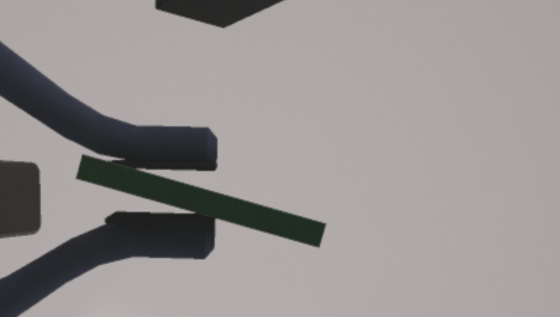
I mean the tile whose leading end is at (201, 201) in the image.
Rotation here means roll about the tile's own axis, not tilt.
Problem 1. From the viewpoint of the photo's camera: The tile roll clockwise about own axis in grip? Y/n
yes
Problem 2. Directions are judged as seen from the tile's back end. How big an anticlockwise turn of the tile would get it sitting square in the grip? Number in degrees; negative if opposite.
-14
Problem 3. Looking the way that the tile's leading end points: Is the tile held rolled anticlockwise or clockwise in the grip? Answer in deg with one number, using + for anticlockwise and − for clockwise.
14
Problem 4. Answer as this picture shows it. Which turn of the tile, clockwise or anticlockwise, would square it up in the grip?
anticlockwise
